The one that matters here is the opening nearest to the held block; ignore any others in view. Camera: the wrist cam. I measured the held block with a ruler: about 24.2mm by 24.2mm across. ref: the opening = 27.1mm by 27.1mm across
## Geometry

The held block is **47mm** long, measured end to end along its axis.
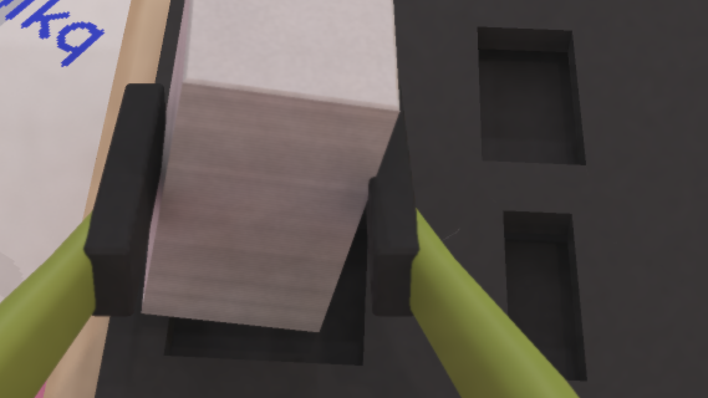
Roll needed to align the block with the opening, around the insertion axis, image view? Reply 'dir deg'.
cw 3.4

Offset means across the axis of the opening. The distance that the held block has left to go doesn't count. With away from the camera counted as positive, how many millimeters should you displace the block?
-2.2 mm

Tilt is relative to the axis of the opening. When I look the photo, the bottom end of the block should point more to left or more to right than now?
right

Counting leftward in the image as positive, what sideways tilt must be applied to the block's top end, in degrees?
11.0°

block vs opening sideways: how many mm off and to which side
5.0 mm, left

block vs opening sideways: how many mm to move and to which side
5.0 mm, right
